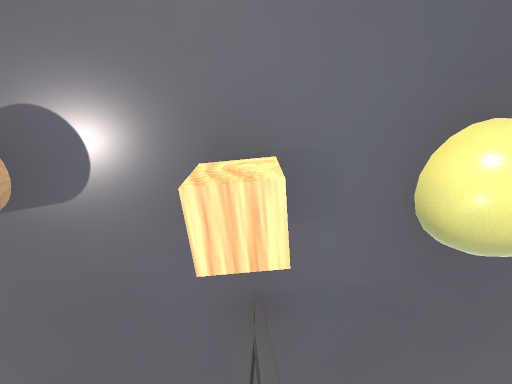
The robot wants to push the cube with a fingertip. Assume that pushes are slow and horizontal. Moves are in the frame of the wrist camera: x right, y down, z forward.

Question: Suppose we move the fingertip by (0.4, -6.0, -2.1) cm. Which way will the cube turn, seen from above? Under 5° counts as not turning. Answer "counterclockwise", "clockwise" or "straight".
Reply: counterclockwise
